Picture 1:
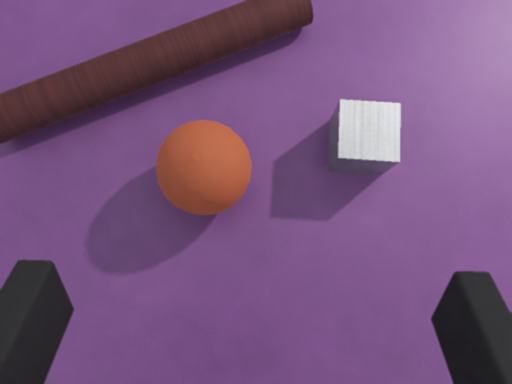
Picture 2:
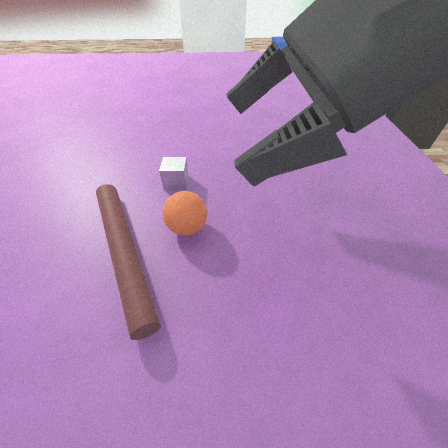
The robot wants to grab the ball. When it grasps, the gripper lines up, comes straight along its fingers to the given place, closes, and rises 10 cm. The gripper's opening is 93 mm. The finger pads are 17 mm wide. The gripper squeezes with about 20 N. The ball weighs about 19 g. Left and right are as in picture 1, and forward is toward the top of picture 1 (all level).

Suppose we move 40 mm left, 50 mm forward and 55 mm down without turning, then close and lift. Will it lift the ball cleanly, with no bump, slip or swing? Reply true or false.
true
